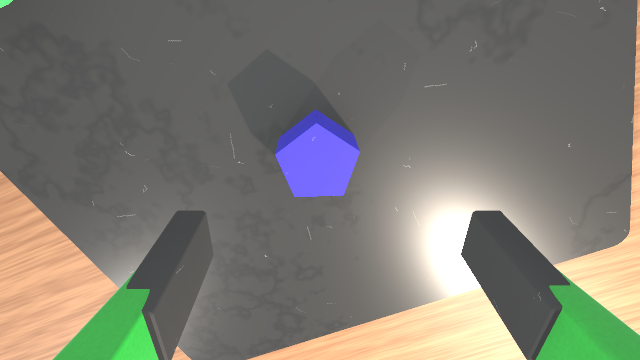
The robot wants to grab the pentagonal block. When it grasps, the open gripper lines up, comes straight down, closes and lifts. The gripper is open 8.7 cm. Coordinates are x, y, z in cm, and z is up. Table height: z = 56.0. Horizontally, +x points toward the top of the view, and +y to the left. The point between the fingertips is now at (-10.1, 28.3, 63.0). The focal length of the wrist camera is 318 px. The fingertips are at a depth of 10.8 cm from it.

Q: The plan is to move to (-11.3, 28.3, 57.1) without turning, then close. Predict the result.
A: It's held firmly, and lifts cleanly.

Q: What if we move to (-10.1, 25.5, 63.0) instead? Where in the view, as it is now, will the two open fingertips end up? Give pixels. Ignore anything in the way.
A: (293, 233) and (545, 232)

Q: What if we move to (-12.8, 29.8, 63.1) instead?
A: (181, 294) and (413, 292)
